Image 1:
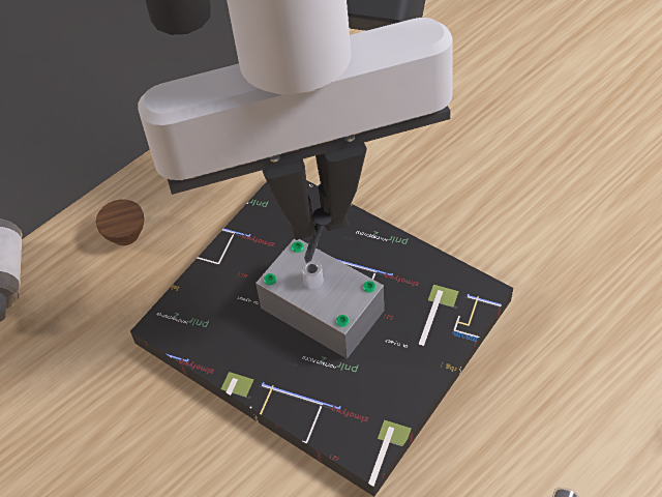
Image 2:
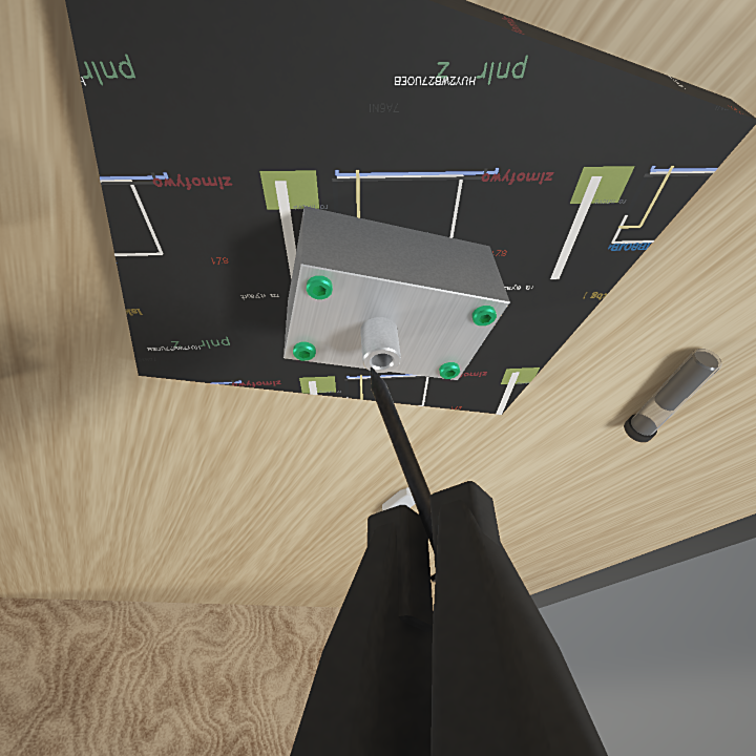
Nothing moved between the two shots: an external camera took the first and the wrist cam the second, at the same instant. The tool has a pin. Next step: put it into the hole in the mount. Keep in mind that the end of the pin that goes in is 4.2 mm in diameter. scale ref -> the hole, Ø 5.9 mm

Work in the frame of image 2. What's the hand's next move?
Swing the pin's back end 14° left and 6° to the near side, pivoting on its tip. Shift the pin 3.0 mm right and 0.8 mm to the far side. Then guide it straight in.
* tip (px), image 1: x=306, y=263
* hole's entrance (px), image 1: x=311, y=268
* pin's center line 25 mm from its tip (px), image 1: x=313, y=242
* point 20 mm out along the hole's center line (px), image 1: x=309, y=245
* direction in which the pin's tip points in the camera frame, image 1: [-0.16, 0.41, 0.90]
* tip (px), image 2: x=371, y=367
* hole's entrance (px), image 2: x=381, y=361
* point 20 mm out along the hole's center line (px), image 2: x=388, y=424
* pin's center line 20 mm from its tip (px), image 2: x=396, y=432
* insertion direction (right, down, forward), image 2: [-0.07, -0.79, 0.61]
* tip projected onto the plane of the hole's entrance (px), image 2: x=370, y=360
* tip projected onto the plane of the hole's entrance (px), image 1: x=306, y=265
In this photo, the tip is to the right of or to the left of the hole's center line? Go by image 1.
left
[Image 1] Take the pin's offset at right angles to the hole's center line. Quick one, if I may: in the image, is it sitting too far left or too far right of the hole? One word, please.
left
